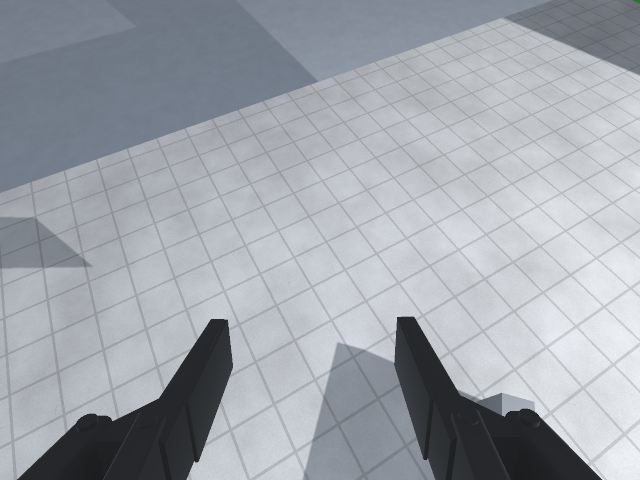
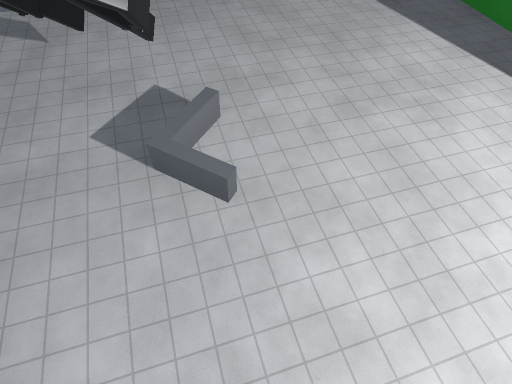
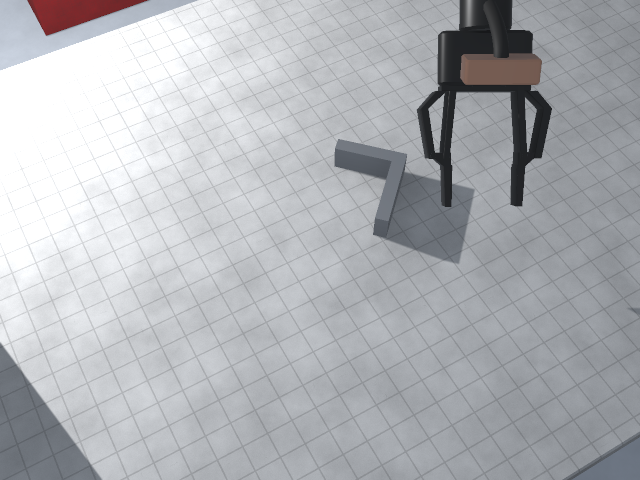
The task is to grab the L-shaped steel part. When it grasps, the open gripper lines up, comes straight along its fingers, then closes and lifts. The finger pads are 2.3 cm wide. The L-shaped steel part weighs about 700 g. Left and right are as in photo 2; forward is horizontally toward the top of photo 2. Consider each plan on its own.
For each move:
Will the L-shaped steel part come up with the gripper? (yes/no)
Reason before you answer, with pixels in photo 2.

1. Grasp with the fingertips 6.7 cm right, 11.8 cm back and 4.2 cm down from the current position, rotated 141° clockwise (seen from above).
Open fingertips: (133, 149) and (206, 127)
Their height above the table: 4.0 cm
Way in: clear.
The fingers overlap it by 0.5 cm from their tips.
They meet a corner or a slope.
That's too steep for friction to hold.
Answer: no

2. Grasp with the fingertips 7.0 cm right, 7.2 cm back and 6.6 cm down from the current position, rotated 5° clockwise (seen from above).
Open fingertips: (156, 117) and (216, 131)
Their height above the table: 1.6 cm
Way in: clear.
The fingers overlap it by 4.2 cm from their tips.
Width at the pads: 2.1 cm
Once gripped, the pads press on it head-on.
Weight: about 700 g
Center of mass: (192, 144)
The pads can hold that.
Answer: yes

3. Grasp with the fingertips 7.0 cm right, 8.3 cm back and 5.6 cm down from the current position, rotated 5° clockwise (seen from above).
Open fingertips: (151, 117) and (213, 131)
Their height above the table: 2.6 cm
Way in: clear.
The fingers overlap it by 2.6 cm from their tips.
Width at the pads: 2.1 cm
Once gripped, the pads press on it head-on.
Weight: about 700 g
Center of mass: (192, 144)
The pads can hold that.
Answer: yes
